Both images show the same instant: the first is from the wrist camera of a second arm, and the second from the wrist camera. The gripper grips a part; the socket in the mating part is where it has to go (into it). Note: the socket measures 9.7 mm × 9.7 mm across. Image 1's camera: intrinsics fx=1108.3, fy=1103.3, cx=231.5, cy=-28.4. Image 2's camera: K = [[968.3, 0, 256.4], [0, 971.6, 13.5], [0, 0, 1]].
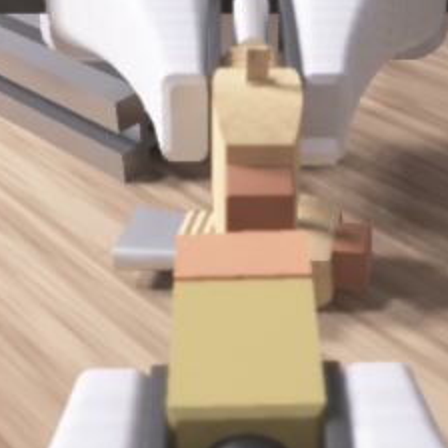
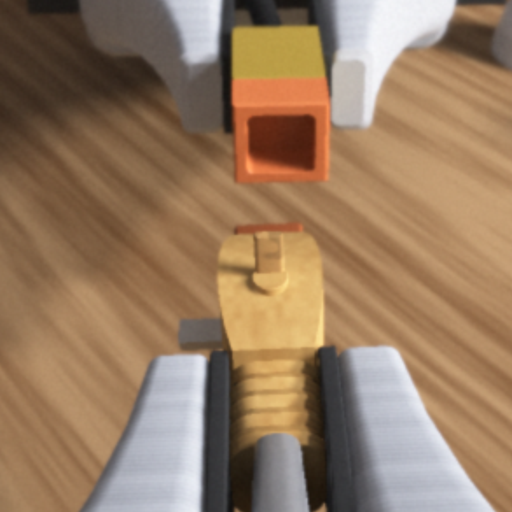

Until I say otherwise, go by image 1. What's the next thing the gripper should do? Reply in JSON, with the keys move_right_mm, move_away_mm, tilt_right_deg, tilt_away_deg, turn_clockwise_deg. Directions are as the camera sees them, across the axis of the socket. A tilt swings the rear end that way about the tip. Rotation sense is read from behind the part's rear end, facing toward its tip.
{"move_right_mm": -2.2, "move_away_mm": -5.3, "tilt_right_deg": 0, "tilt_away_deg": 0, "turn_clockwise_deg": 1}

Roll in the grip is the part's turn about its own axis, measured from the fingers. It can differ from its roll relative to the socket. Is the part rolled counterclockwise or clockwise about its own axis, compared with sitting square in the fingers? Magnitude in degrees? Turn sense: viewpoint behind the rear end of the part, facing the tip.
0°

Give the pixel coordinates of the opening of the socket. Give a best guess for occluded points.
(242, 280)

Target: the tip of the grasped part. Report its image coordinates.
(259, 222)

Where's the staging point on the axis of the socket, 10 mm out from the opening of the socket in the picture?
(241, 220)

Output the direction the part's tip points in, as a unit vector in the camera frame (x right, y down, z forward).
[0.01, 0.44, -0.90]

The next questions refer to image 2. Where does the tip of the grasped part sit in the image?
(269, 249)

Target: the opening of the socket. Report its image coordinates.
(281, 144)

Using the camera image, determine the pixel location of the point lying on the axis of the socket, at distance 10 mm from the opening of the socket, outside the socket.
(284, 187)

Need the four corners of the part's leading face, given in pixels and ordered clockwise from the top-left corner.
(235, 225), (300, 222), (301, 272), (238, 275)

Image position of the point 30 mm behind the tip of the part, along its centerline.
(277, 444)

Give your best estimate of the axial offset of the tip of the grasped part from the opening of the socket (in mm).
16 mm

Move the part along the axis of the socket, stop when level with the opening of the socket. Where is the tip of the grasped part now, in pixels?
(265, 175)

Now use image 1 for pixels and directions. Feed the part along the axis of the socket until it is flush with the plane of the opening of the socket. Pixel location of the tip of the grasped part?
(264, 316)
